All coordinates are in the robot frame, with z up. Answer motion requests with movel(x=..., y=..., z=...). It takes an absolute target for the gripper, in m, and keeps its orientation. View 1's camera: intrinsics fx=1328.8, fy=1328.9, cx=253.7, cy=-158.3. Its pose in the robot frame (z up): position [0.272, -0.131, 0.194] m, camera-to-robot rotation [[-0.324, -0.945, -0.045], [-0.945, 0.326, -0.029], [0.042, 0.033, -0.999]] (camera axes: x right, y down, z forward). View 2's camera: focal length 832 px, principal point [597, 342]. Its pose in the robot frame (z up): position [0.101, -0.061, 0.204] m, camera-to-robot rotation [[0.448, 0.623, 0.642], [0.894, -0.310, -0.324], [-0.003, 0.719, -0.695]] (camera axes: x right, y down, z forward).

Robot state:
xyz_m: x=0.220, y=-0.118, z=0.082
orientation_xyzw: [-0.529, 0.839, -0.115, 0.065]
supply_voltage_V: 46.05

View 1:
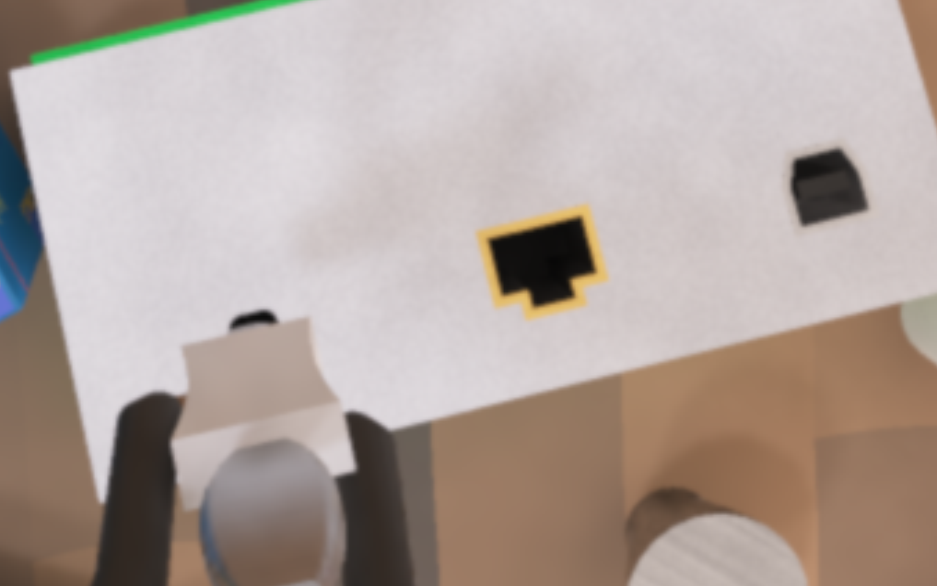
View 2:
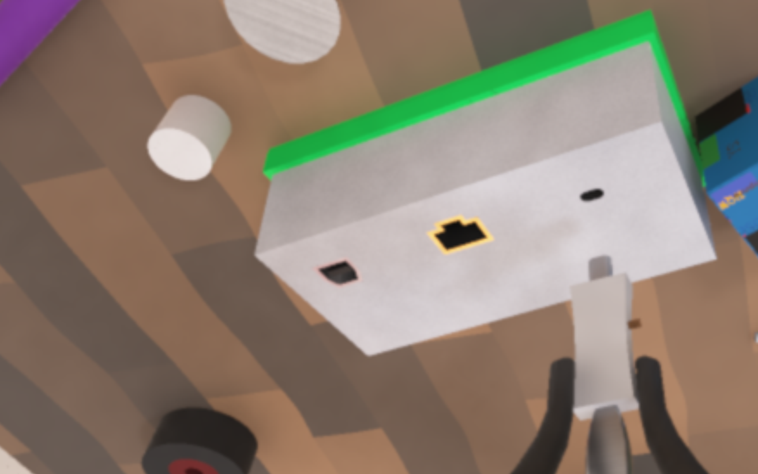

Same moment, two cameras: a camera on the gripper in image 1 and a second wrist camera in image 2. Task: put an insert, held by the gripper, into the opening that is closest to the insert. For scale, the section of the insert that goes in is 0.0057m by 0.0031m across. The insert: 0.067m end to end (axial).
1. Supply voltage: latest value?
46.05 V

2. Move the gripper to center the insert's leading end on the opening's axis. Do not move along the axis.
movel(x=0.217, y=-0.118, z=0.082)
